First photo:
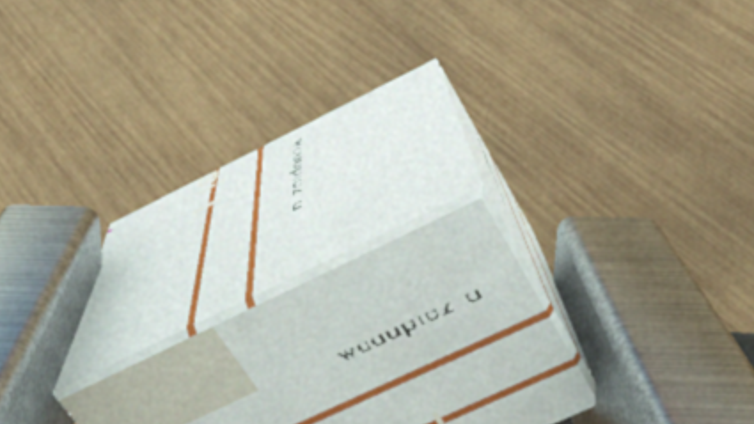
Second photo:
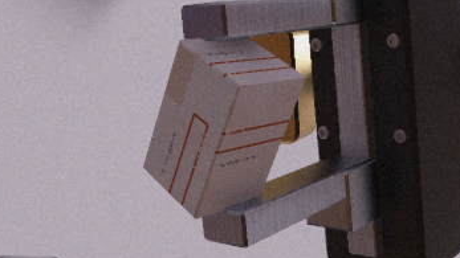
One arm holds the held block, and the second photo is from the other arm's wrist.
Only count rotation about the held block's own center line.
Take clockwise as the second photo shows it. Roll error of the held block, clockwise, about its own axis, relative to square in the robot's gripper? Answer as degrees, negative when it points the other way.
29.6
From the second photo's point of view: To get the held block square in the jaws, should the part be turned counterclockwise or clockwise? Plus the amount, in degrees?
29.6° counterclockwise
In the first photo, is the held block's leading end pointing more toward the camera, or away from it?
away
